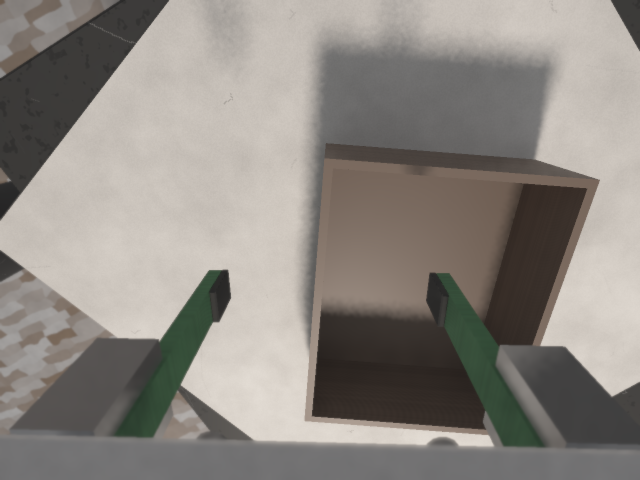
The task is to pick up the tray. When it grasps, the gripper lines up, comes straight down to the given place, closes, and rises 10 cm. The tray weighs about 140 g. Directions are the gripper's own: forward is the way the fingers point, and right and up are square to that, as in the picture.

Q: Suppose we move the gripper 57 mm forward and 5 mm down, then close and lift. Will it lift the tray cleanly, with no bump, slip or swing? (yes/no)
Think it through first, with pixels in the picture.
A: Open fingertips: [259, 240] and [399, 242]
Their height above the table: 33 mm
Way in: clear.
The fingers overlap it by 20 mm from their tips.
Width at the pads: 4 mm
Once gripped, the pads press on it head-on.
Weight: about 140 g
Center of mass: [415, 285], 64 mm horizontally from the middle of where it's gripped
The pads can hold that.
Answer: yes

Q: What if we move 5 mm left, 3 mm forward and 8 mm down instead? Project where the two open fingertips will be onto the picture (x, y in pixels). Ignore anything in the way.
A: [221, 299] and [410, 301]
